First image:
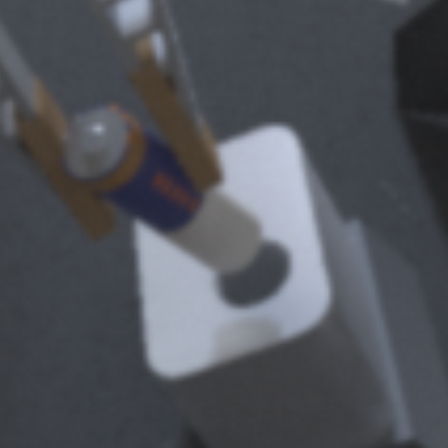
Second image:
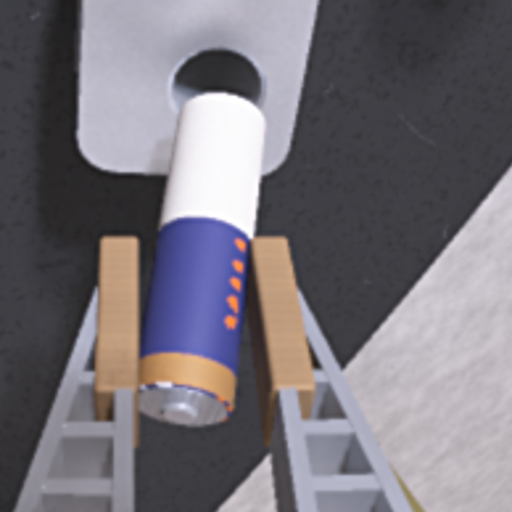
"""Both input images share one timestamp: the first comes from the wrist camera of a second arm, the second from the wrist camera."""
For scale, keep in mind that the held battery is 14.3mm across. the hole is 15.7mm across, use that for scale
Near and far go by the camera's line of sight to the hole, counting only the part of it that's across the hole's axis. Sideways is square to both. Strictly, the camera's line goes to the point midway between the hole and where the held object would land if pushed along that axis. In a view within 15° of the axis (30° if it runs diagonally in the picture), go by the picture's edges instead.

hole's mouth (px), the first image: (251, 273)
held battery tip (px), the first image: (230, 239)
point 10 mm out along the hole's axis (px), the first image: (232, 242)
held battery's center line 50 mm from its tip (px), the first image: (95, 142)
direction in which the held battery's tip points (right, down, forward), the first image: [0.50, 0.41, 0.76]
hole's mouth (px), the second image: (217, 90)
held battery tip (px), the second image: (221, 121)
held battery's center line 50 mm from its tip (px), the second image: (180, 407)
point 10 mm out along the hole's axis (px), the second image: (221, 123)
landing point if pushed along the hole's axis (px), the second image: (217, 87)
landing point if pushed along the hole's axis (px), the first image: (250, 271)
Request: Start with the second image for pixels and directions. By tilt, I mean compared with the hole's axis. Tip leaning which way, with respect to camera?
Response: Toward the camera.
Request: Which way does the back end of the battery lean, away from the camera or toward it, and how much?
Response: Away from the camera, 15 degrees.
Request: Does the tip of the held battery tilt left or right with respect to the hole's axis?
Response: right
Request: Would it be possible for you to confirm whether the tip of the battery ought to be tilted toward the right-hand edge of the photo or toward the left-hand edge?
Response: It ought to be tilted toward the left-hand edge.
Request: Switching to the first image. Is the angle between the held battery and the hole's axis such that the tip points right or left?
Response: right
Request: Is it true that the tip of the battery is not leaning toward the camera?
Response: Yes
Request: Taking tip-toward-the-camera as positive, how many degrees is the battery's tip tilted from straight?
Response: -15 degrees
